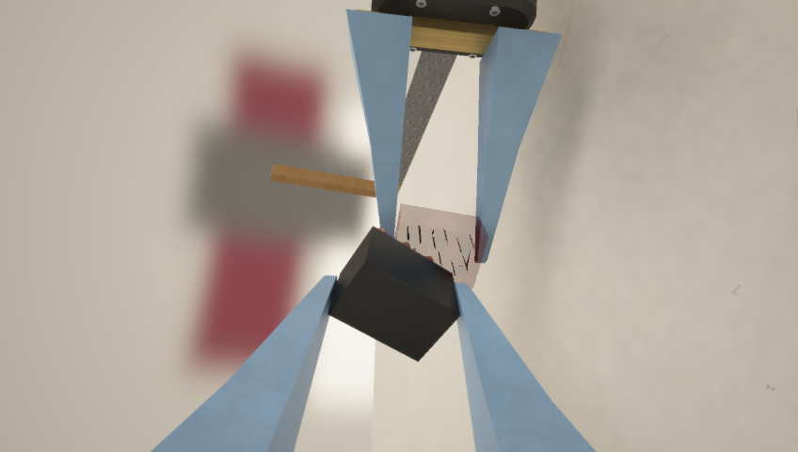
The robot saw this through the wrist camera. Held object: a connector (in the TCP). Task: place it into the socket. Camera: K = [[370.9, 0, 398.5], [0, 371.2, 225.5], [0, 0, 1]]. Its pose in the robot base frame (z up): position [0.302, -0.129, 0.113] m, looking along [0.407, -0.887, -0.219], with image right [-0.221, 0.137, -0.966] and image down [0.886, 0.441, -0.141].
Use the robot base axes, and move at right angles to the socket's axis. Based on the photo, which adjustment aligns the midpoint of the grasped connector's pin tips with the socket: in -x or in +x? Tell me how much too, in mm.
0.7 mm -x
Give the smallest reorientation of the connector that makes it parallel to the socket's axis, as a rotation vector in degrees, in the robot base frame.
[0, 0, 0]
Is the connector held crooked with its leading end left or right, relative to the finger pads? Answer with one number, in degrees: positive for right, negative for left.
-0.2
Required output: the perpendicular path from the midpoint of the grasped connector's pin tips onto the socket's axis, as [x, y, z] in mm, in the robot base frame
[-0.7, 2.9, -18.4]
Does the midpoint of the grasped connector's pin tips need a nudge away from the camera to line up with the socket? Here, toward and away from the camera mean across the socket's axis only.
yes
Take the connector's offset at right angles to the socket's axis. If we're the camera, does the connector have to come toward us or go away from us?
away from us
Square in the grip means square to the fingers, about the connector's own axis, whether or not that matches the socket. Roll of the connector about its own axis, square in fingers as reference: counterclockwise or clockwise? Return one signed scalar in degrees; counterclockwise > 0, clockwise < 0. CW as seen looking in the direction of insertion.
-30.4
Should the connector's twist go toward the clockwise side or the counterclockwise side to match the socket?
counterclockwise
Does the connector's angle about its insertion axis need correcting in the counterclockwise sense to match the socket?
Yes.
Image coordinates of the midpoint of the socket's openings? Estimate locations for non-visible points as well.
(438, 257)
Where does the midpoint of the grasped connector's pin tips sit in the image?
(396, 257)
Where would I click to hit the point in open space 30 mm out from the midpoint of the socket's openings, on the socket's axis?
(444, 296)
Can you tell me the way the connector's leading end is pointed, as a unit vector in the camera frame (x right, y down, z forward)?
[0.02, -0.41, 0.91]
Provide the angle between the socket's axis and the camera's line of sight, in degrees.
29.6
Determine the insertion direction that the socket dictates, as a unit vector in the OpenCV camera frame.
[0.02, -0.41, 0.91]
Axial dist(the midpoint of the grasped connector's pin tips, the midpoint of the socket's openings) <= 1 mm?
no
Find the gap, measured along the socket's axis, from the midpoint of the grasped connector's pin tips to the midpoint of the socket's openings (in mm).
6.4
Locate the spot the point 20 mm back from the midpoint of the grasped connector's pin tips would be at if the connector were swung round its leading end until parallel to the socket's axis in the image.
(395, 283)
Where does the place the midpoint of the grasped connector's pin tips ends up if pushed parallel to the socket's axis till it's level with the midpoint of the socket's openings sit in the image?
(397, 250)
